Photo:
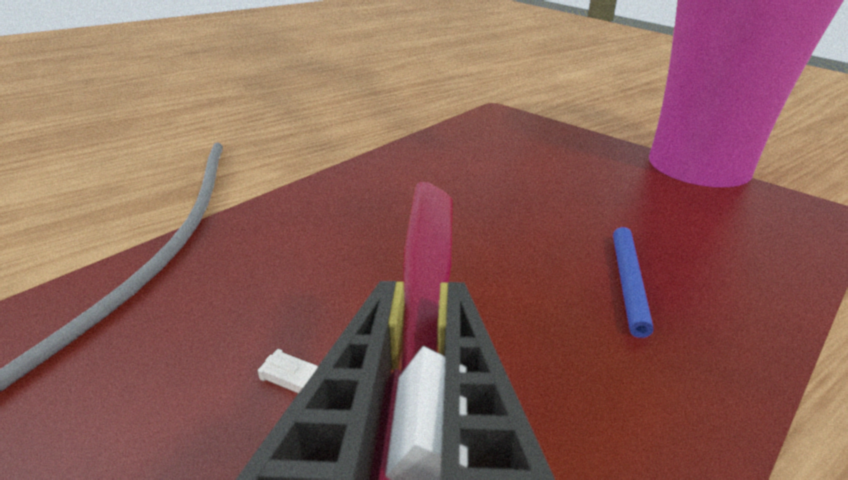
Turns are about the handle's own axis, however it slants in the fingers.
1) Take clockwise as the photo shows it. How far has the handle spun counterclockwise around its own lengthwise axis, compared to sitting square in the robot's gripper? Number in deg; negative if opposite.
-31
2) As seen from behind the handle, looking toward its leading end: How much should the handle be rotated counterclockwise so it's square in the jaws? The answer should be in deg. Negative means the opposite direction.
31
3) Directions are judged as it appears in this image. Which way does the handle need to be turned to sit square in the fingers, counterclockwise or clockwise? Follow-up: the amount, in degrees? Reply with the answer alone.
Counterclockwise, 31°
